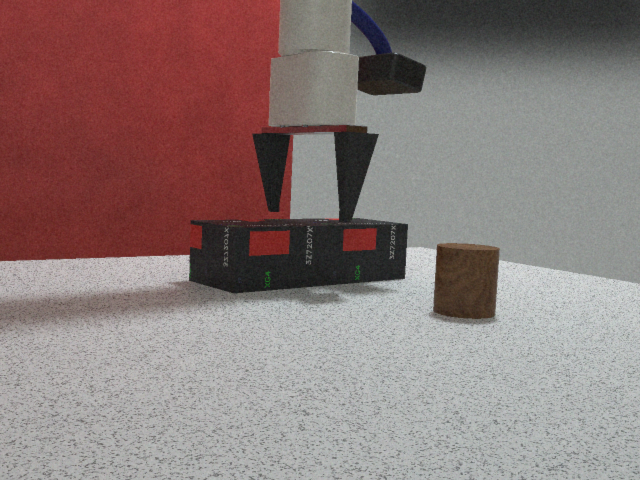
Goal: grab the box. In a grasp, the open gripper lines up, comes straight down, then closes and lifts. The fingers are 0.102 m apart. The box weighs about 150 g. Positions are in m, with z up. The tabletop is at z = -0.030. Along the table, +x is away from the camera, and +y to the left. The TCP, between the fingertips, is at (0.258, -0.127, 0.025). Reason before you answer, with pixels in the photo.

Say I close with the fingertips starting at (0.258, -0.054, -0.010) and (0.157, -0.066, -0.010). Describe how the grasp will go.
Open fingertips: (219, 253) and (217, 269)
Their height above the table: 0.020 m
Way in: clear.
The fingers overlap it by 0.029 m from their tips.
They meet a corner or a slope.
That's too steep for friction to hold.
Answer: It slips out as the fingers close.
